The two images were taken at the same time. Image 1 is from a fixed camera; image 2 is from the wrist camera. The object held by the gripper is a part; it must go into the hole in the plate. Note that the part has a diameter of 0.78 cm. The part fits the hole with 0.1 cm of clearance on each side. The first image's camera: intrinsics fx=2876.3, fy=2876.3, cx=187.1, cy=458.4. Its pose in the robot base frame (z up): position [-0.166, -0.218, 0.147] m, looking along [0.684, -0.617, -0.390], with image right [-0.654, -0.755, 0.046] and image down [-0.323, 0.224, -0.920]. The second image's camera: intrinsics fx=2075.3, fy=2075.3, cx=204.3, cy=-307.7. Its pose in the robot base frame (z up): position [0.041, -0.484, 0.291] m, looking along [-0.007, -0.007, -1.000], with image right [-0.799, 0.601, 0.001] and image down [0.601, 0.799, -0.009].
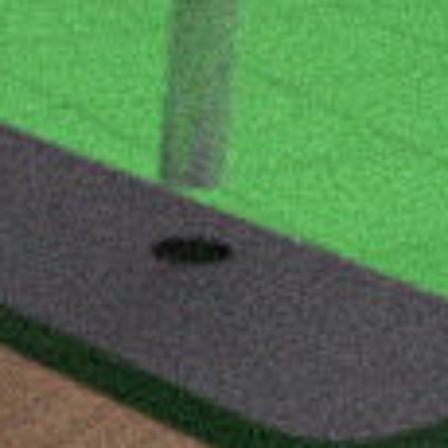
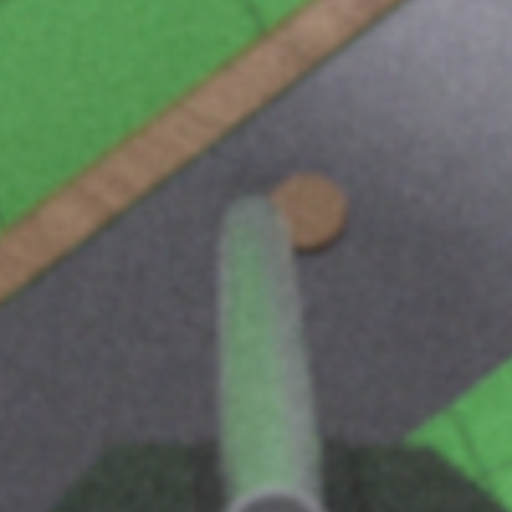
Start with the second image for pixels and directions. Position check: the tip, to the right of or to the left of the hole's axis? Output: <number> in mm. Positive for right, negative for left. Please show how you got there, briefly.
Tip at [254, 229], hole at [307, 215]
Gap along the axis ≈ 6.4 mm
Pushed straight in, it lands at [253, 216]
Its miss has a component of 54.4 px left
Scale that way ≈ 8.26 px/mm
Offset = 54.4 / 8.26 = 6.6 mm
Answer: -6.6
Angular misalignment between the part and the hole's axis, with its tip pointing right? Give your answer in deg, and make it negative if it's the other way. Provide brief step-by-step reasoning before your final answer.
Tip at [254, 229]
50 mm back along its center line: [262, 347]
If it were straight, that would be at [268, 361]
The difference has a component of 5.8 px left
At about 10.65 px/mm, that's 5.8 / 10.65 = 0.5 mm
Its tail end leans asin(0.5 / 50) = 1° that way, so its tip points right
Answer: +1
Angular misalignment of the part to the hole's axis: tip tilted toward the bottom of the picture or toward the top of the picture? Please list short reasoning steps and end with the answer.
Tip at [254, 229]
50 mm back along its center line: [262, 347]
If it were straight, that would be at [268, 361]
The difference has a component of 14.6 px toward the top of the picture
At about 10.69 px/mm, that's 14.6 / 10.69 = 1.4 mm
Its tail end leans asin(1.4 / 50) = 2° that way, so its tip points toward the bottom of the picture
Answer: Down
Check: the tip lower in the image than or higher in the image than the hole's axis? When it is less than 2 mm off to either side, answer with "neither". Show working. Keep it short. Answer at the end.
Tip at [254, 229], hole at [307, 215]
Gap along the axis ≈ 6.4 mm
Pushed straight in, it lands at [253, 216]
Its miss has a component of 0.4 px toward the bottom of the picture
Scale that way ≈ 8.28 px/mm
Offset = 0.4 / 8.28 = 0.0 mm
Answer: neither
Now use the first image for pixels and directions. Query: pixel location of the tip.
[190, 180]
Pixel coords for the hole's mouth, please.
[192, 250]
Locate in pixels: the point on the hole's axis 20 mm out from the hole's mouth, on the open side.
[200, 82]
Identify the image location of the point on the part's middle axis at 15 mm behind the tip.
[199, 54]
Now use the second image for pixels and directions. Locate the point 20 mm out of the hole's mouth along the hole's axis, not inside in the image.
[316, 259]
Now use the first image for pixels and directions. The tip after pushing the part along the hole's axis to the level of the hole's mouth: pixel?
[187, 232]
